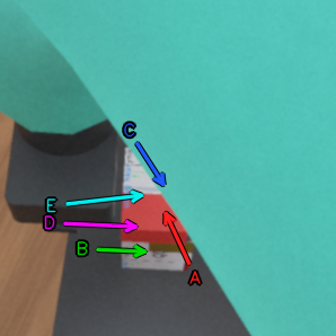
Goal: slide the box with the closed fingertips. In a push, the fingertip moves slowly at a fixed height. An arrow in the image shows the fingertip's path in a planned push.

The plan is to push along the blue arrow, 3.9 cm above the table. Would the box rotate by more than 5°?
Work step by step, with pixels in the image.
The push goes from [137, 143] to [163, 184].
In the image, it goes mostly down.
The center of mass is at [158, 211].
The push's line passes right of the center of mass.
Pushing down, right of the center of mass, turns it clockwise.
Answer: Yes
